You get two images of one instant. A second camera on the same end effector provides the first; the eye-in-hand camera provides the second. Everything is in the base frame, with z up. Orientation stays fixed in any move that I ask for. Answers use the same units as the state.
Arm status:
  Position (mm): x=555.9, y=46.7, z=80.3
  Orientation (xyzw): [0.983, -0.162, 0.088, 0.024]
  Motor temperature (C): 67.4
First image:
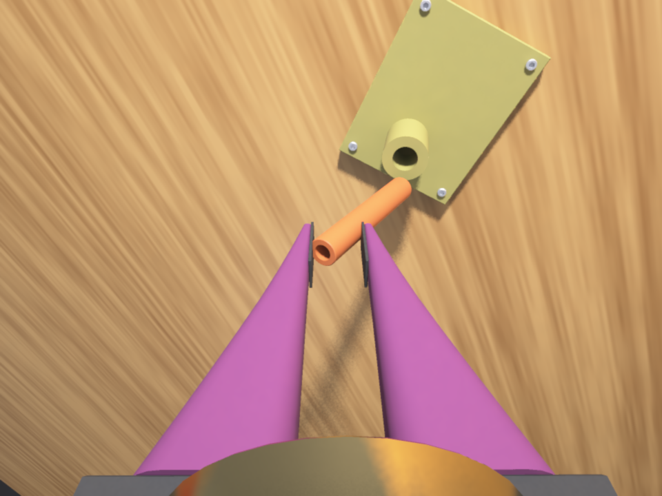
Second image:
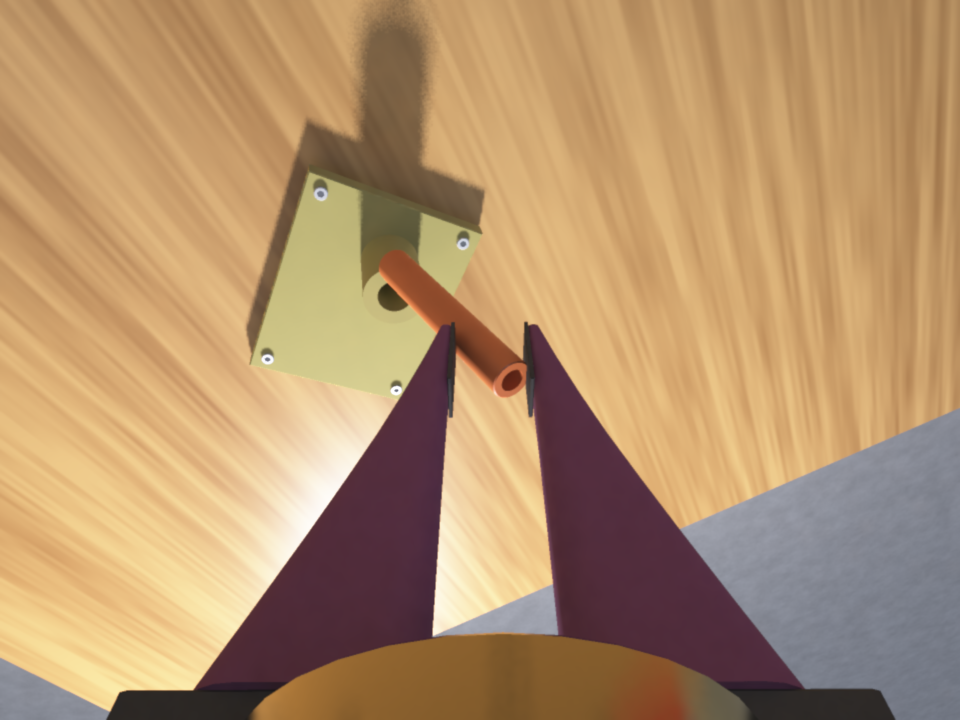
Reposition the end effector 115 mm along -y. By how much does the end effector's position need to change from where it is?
x=0.0, y=-115.0, z=0.0
